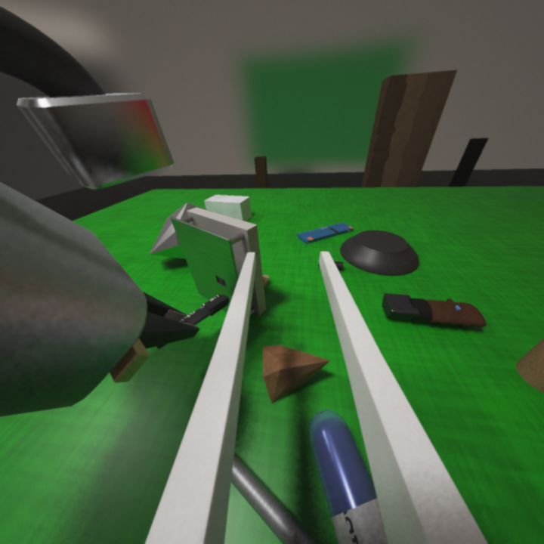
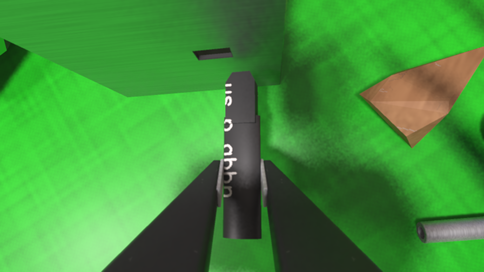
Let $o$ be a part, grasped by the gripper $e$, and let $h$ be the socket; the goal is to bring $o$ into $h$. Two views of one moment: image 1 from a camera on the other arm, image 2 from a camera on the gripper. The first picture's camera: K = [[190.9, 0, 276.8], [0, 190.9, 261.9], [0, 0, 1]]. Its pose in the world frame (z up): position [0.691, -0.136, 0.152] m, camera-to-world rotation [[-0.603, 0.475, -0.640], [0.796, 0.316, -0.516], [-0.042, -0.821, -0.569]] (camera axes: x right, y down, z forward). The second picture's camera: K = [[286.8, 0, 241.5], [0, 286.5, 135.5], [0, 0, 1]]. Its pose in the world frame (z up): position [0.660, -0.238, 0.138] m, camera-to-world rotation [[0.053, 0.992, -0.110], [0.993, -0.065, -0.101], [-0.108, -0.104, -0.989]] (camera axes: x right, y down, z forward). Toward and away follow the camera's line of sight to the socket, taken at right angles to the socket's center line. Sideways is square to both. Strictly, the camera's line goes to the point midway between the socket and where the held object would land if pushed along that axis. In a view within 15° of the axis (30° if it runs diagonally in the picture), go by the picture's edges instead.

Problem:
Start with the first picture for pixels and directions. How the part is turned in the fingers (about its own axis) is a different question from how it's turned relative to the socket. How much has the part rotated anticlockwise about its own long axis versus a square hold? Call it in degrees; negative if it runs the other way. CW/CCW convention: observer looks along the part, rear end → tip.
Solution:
+12

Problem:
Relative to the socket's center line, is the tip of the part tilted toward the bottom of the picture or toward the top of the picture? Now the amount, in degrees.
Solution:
5° down

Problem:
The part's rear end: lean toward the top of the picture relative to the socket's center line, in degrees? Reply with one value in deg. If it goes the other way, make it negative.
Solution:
+5
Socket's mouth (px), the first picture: [220, 281]
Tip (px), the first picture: [226, 297]
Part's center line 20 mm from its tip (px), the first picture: [206, 310]
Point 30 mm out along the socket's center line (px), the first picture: [190, 302]
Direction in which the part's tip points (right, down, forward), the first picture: [0.64, -0.40, 0.66]
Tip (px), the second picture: [241, 73]
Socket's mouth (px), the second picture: [213, 54]
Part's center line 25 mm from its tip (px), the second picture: [241, 138]
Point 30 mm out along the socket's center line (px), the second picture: [217, 141]
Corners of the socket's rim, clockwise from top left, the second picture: [193, 51], [229, 47], [232, 56], [199, 60]
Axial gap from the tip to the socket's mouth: 0.0036 m
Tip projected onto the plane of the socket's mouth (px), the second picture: [241, 64]
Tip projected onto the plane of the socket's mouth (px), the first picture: [229, 295]

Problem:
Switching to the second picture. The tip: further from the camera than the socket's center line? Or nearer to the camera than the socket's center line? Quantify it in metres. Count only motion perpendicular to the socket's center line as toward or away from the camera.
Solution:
0.0107 m further

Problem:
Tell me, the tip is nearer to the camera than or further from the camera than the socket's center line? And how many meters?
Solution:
0.0107 m further

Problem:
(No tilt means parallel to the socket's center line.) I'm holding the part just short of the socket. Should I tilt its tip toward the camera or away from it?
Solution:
Toward the camera.

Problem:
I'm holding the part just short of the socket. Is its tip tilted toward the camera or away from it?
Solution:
Away from the camera.
